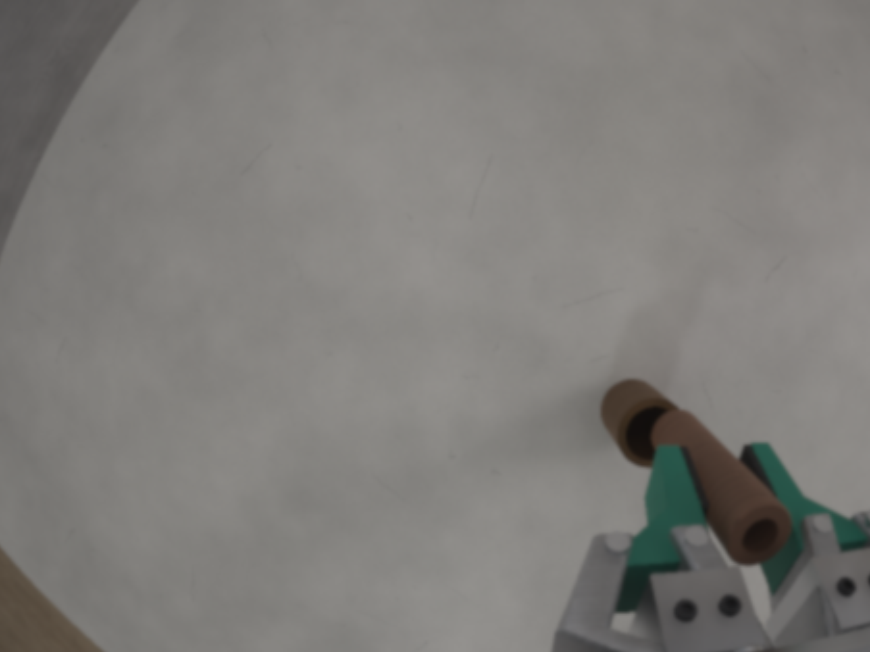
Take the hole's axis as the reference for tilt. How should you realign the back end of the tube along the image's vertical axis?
Tilt it up

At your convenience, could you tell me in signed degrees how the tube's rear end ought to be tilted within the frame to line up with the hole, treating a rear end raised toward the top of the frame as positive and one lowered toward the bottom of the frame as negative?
+4°

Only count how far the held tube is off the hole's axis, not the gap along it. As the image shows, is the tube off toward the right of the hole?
Yes

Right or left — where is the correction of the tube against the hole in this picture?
Left

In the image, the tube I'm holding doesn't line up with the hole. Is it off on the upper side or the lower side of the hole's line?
upper

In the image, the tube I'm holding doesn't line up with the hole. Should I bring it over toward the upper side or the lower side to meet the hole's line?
lower
